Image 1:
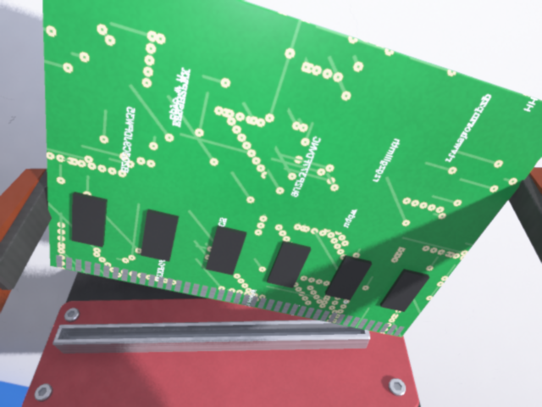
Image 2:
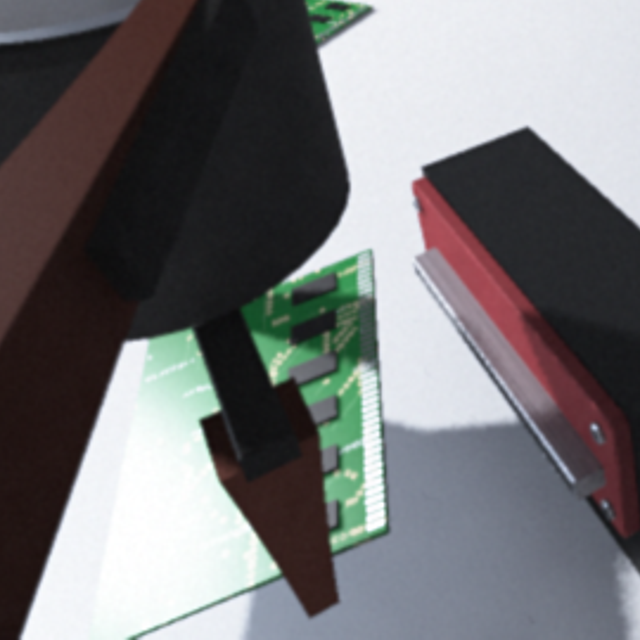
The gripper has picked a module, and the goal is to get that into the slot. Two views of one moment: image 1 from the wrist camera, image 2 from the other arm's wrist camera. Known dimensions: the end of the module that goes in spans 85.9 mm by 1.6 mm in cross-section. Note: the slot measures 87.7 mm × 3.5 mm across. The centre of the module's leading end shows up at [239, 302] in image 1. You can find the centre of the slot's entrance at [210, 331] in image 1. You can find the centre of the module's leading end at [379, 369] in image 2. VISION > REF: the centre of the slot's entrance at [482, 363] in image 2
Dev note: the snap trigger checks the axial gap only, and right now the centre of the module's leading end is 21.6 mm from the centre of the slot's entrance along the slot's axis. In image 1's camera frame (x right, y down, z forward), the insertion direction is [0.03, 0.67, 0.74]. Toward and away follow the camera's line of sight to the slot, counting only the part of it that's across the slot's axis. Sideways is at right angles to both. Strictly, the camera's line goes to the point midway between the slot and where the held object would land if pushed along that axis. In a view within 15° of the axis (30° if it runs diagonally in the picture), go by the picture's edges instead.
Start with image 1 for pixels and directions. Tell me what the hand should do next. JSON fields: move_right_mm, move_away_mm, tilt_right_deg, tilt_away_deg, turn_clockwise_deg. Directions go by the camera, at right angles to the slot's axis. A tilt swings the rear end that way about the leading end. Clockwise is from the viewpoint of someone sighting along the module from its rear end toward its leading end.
{"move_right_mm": -9.0, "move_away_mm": 5.7, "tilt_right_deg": -22, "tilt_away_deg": -7, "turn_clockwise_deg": -2}
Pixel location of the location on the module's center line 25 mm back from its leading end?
[269, 222]
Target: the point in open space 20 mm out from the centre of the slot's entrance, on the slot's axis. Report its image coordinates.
[198, 296]
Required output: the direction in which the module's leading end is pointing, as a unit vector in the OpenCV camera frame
[-0.29, 0.79, 0.54]
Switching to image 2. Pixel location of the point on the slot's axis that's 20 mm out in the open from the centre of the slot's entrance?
[403, 401]
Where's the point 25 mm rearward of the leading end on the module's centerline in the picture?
[278, 410]
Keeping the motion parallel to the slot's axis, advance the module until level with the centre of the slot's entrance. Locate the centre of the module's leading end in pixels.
[463, 330]
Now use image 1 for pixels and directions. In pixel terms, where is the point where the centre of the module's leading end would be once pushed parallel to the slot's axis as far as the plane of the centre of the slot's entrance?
[246, 339]
